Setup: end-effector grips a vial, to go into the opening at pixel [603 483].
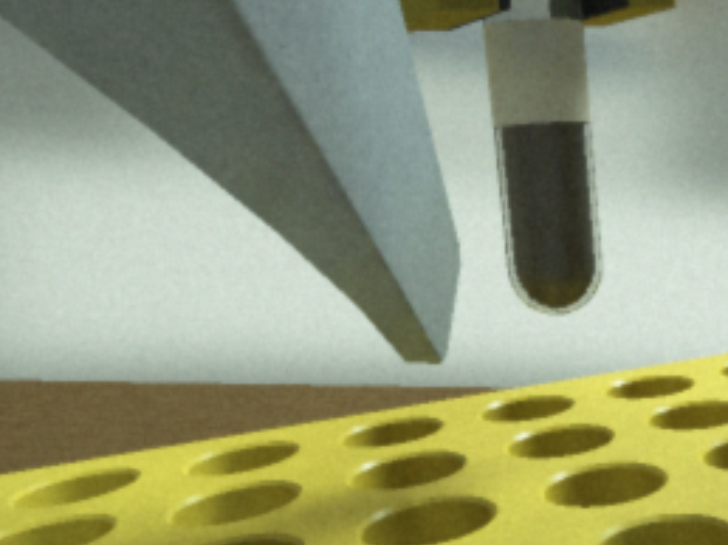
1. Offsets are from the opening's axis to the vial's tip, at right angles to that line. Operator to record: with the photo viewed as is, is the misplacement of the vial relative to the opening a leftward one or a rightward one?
Leftward
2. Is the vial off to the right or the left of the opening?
It's off to the left.
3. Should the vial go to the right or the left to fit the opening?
It should go to the right.
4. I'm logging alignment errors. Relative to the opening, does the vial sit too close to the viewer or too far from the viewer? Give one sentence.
It sits too far from the viewer.
